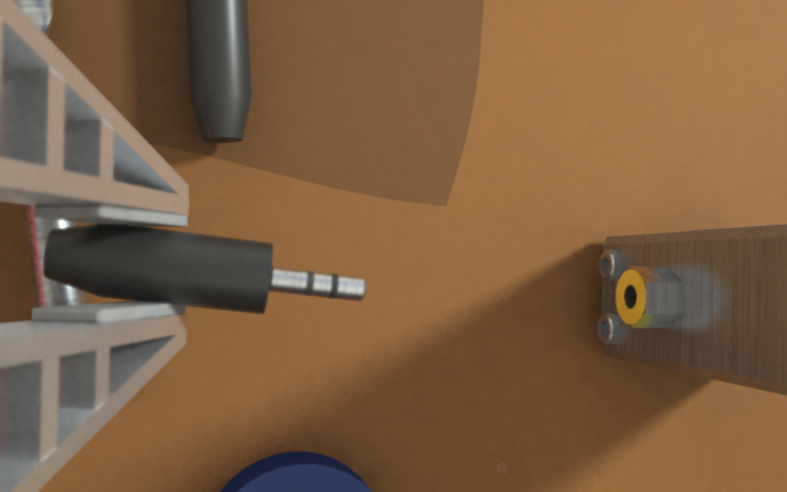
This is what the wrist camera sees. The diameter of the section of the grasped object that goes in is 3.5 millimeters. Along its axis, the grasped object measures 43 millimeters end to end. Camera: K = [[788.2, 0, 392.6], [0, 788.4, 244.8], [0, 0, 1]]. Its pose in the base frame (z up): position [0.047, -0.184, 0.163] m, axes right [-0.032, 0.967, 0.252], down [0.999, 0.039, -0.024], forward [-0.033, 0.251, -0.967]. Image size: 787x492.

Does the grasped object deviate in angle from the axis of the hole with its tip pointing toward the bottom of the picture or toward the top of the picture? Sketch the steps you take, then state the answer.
Tip at [364, 289]
30 mm back along its center line: [149, 264]
If it were straight, that would be at [147, 284]
The difference has a component of 19.4 px toward the top of the picture
At about 7.4 px/mm, that's 19.4 / 7.4 = 2.6 mm
Its back end leans asin(2.6 / 30) = 5° that way, so its tip points toward the bottom of the picture
Final answer: Down

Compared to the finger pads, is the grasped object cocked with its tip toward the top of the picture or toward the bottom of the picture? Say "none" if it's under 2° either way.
Down

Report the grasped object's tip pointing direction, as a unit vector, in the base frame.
[0.09, 1.00, 0.02]

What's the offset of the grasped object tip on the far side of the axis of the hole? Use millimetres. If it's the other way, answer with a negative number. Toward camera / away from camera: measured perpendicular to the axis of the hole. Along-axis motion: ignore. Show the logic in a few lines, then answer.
Tip at [364, 289], hole at [630, 296]
Gap along the axis ≈ 43.9 mm
Pushed straight in, it lands at [635, 296]
Its miss has a component of 5.1 px nearer to the camera
Scale that way ≈ 3.43 px/mm
Offset = 5.1 / 3.43 = 1.5 mm
Final answer: -1.5

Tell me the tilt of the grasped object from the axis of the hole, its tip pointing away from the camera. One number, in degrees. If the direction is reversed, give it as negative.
-1

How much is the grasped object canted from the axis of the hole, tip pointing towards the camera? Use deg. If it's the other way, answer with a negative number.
1

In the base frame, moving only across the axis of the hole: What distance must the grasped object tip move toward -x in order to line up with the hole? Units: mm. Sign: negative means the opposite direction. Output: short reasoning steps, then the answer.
Move toward the bottom of the picture ≈ 0.0 mm, along [1.00, 0.00, 0.03]
Move further from the camera ≈ 1.5 mm, along [0.03, 0.00, -1.00]
x: 0.0 × 1.0 + 1.5 × 0.03 = 0.0 mm
Final answer: 0.0

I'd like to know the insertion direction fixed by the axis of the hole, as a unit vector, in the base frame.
[0.00, 1.00, 0.00]
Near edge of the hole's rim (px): [637, 297]
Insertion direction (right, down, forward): [0.97, 0.04, 0.25]
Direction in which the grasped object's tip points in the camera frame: [0.97, 0.13, 0.23]
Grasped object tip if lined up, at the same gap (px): [362, 290]
